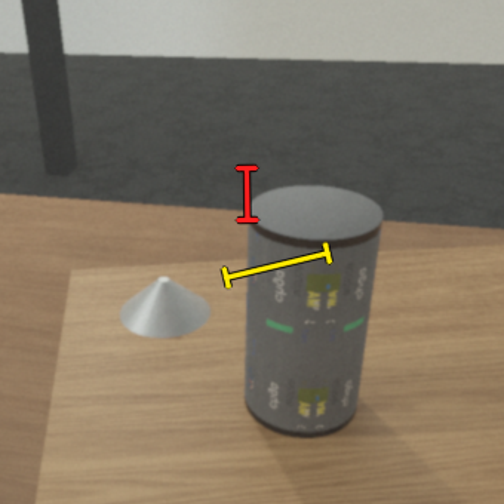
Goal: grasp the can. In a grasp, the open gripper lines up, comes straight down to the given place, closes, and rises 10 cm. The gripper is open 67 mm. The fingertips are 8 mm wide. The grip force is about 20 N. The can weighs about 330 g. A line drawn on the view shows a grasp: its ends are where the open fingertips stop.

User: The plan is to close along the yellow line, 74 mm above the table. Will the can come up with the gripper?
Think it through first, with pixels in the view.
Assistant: Open fingertips: [226, 277] and [327, 253]
Way in: clear.
The fingers overlap it by 48 mm from their tips.
They meet a corner or a slope.
That's too steep for friction to hold.
Answer: No.
